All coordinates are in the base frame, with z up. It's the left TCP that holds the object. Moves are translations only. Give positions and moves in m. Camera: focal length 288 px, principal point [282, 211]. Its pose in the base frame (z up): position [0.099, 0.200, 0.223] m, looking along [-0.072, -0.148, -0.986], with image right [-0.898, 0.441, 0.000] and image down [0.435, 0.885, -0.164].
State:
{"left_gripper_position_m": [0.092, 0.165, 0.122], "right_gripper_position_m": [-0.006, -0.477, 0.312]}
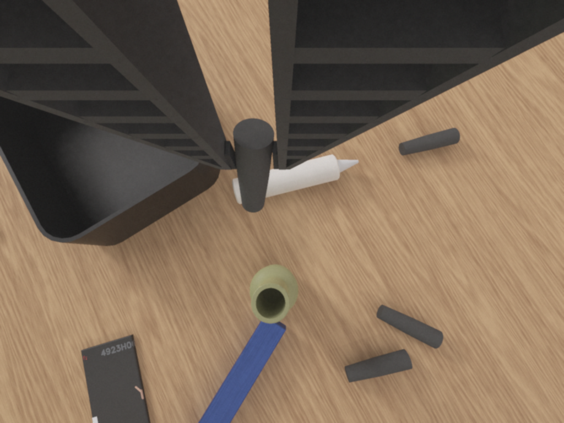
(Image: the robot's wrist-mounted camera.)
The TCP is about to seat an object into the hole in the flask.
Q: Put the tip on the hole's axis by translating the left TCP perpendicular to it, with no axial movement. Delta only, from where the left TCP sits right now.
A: [0.012, 0.043, 0.000]
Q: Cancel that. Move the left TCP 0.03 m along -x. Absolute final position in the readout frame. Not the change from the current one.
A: [0.062, 0.165, 0.122]
